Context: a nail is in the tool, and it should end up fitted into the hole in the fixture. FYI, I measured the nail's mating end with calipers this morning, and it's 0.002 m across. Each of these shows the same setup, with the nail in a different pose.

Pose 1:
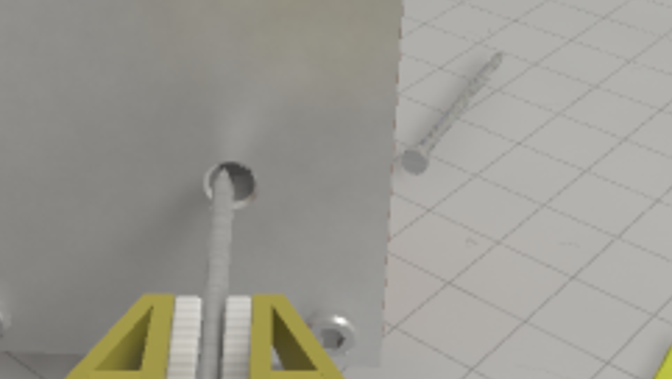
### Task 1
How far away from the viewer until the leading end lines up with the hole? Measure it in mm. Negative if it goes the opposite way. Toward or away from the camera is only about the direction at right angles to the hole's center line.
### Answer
2.0

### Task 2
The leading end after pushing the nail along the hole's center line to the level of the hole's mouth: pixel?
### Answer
(225, 166)

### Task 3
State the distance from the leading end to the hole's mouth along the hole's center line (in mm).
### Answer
0.5 mm

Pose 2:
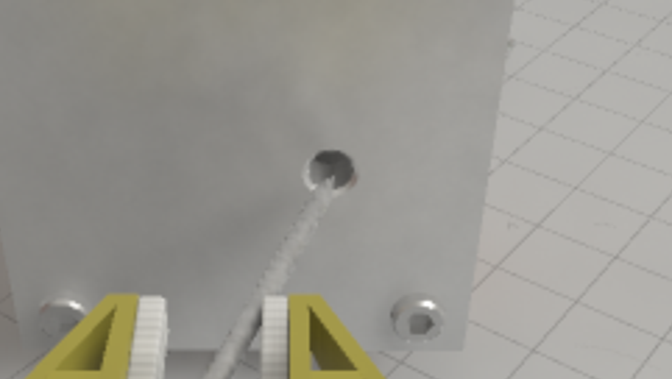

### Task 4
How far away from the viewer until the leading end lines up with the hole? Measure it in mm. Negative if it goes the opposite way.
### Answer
1.3

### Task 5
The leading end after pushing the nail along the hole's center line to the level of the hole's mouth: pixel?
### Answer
(331, 162)

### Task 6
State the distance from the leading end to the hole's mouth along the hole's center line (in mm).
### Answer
2.6 mm

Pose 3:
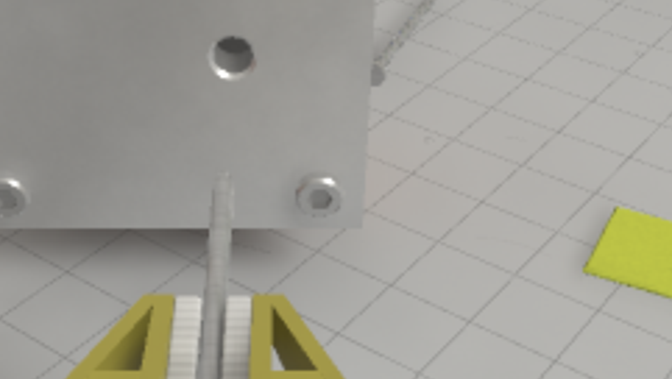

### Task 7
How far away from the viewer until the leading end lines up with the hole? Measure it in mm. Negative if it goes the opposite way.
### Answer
0.0

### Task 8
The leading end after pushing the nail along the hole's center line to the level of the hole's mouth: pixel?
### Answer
(232, 57)

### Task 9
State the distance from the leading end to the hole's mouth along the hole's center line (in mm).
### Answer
22.4 mm

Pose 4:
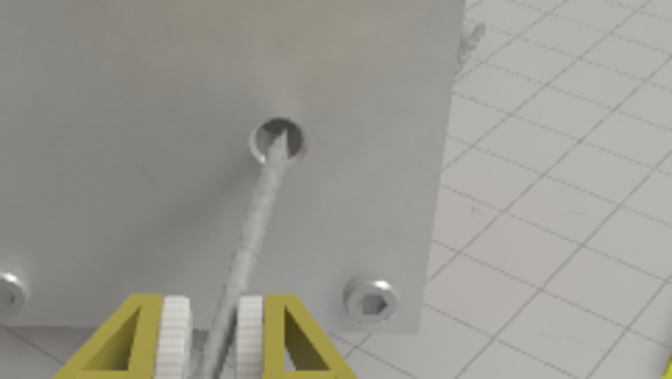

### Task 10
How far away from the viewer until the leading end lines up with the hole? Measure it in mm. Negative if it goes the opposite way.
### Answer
1.5

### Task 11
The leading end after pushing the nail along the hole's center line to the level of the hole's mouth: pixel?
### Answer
(285, 128)

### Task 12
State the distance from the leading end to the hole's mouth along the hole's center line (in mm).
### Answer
0.2 mm
